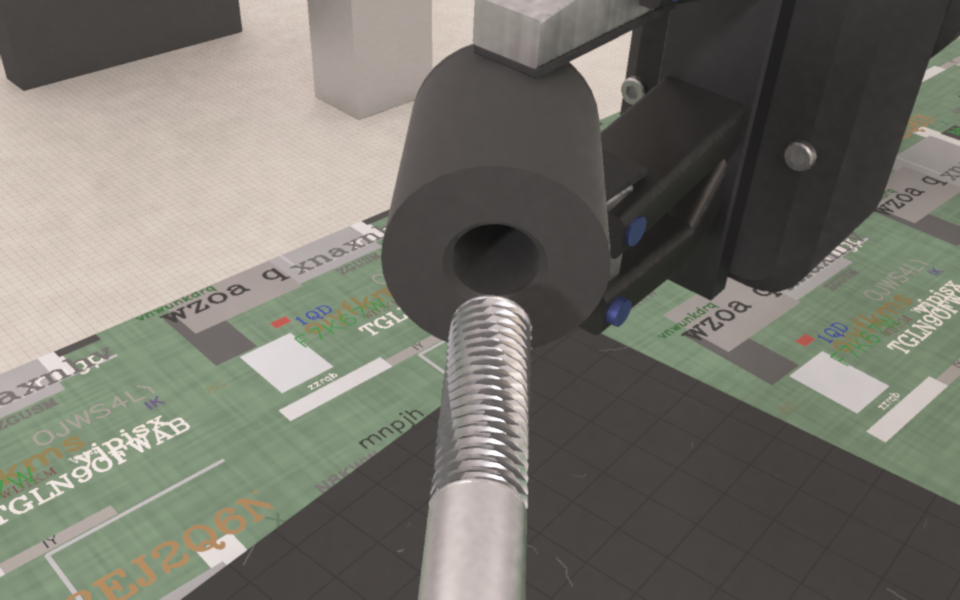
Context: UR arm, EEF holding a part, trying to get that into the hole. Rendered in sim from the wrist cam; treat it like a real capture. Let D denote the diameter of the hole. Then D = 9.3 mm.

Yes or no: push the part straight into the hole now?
Yes. It's lined up and straight, so slide it straight in.
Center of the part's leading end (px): (491, 325)
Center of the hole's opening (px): (495, 265)
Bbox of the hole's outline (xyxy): [451, 228, 539, 300]
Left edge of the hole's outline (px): (450, 262)
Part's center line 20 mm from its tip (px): (480, 481)
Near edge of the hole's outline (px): (497, 228)
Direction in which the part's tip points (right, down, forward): [0.05, -0.61, 0.79]
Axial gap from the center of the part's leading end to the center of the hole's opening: 10 mm
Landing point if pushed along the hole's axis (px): (495, 265)
